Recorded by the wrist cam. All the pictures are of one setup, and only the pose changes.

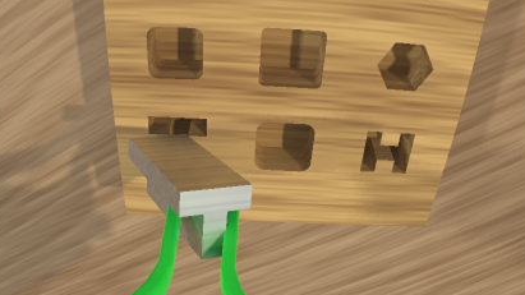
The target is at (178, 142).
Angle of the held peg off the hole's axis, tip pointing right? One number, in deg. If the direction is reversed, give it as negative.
-23.2
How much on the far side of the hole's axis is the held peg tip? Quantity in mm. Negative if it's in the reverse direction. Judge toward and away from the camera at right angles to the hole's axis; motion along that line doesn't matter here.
2.2
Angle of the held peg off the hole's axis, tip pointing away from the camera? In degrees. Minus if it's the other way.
23.4
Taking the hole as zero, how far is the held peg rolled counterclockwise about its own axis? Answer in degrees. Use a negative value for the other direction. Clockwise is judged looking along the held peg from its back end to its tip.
-6.7
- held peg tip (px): (156, 164)

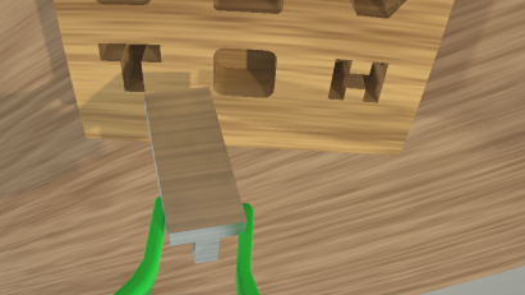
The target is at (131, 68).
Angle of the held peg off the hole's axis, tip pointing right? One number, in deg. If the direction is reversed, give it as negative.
-17.2
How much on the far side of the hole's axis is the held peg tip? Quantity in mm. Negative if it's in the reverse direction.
1.8
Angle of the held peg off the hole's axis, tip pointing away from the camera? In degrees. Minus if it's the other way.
0.0
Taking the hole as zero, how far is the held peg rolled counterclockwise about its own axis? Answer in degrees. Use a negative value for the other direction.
-3.0
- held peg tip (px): (176, 112)

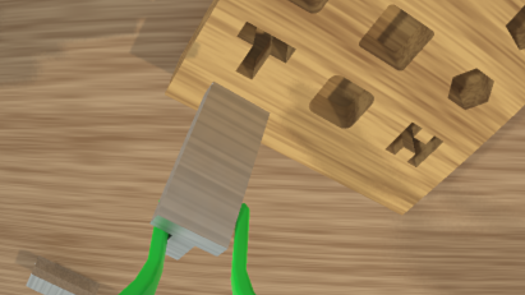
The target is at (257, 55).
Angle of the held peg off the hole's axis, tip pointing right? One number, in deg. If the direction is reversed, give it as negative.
5.9
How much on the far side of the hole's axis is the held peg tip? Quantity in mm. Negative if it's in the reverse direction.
2.9
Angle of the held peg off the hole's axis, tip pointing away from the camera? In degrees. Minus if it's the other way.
-11.7
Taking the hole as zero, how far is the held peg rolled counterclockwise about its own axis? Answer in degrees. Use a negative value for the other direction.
-0.6
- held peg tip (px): (228, 113)

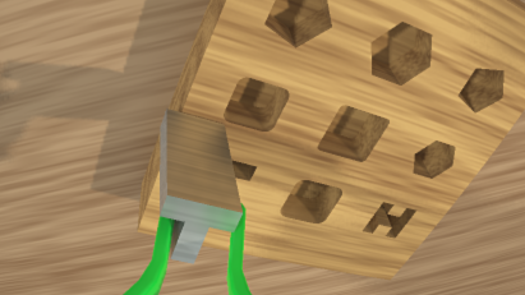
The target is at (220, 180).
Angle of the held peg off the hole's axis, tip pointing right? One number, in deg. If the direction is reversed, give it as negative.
-2.6
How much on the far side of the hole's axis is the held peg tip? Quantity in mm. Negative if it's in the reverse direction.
-16.6
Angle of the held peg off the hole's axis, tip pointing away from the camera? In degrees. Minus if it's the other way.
7.1
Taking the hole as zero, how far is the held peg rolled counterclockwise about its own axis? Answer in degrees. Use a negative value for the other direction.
-0.3
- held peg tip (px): (186, 142)

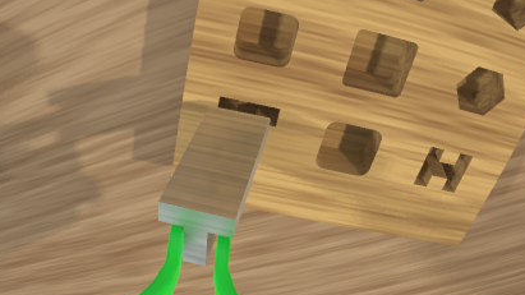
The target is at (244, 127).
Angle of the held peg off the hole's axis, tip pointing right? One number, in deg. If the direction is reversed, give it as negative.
8.2
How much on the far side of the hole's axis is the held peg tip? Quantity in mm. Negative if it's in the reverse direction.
-0.2
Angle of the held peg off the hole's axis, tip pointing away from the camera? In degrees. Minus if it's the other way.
-1.5
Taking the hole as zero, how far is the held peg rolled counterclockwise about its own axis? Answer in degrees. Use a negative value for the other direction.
5.6
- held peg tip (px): (237, 137)

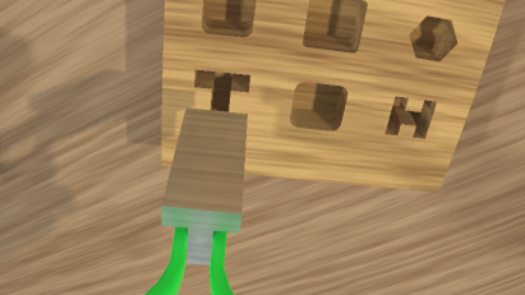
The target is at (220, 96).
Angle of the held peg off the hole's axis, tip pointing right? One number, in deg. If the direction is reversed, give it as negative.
0.0
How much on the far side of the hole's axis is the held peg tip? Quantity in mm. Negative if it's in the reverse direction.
0.0
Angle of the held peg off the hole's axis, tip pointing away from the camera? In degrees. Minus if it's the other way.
0.0
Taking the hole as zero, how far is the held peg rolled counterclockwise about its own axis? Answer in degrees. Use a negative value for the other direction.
0.0
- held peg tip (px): (214, 136)
